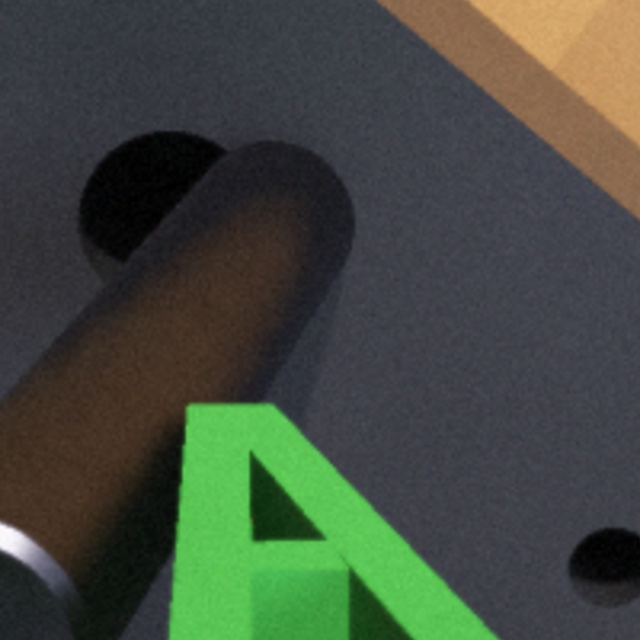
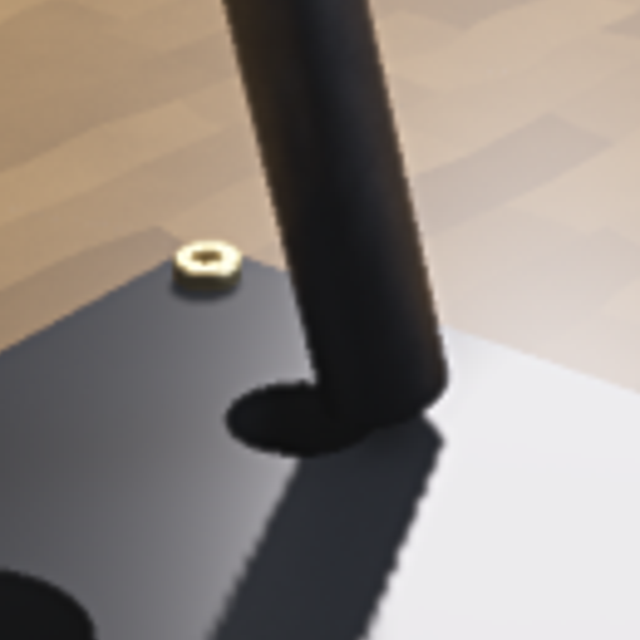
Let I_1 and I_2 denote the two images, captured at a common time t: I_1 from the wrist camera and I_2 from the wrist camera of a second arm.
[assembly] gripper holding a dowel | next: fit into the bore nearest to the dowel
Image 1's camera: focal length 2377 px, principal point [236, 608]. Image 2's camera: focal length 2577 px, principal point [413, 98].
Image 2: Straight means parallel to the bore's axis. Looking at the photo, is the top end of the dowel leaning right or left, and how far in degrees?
Left, 12°

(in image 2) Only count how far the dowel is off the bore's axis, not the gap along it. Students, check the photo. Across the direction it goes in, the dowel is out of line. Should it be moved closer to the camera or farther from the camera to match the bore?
Closer

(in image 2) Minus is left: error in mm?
7.7 mm

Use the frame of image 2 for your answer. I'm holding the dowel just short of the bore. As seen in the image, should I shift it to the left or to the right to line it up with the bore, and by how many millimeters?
To the left, 7.7 mm

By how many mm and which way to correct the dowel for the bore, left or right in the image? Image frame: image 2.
7.7 mm left
